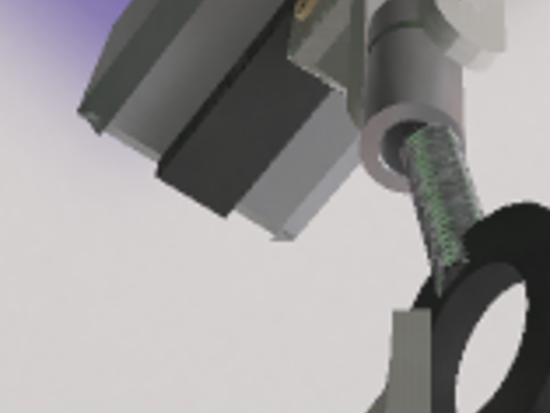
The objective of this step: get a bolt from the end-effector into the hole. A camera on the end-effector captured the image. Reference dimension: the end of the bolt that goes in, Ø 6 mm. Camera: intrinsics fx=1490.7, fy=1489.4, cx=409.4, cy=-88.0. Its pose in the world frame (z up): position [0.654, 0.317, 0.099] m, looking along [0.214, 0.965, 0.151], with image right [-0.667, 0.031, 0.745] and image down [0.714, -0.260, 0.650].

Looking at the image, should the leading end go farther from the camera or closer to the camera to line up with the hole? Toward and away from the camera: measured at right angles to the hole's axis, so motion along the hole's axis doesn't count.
Farther

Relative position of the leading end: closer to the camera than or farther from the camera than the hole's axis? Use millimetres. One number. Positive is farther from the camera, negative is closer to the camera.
-1.9

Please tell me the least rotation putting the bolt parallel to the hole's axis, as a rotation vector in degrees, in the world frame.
[7, 1, 5]

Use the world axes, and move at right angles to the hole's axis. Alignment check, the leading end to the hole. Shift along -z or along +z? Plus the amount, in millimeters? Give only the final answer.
-z, 0.1 mm

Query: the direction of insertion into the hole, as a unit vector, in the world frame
[-0.09, 0.99, -0.11]

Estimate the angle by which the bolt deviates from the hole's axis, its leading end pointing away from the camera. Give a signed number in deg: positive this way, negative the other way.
-1

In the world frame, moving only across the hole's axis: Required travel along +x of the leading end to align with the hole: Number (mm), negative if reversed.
2.6

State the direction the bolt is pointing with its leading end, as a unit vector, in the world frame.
[0.00, 0.97, -0.24]

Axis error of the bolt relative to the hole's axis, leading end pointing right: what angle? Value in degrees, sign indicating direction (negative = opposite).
-9

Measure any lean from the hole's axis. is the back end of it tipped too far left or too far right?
right
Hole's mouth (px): (412,149)
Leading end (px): (430,148)
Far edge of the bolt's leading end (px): (429,172)
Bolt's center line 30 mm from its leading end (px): (490,353)
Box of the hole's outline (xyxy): [379, 121, 444, 176]
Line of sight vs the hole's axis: 32°
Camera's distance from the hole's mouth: 15.1 cm
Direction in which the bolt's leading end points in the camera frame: [-0.15, -0.41, 0.90]
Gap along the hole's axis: 2.8 mm
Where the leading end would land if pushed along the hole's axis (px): (430,132)
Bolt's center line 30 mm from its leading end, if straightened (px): (430,351)
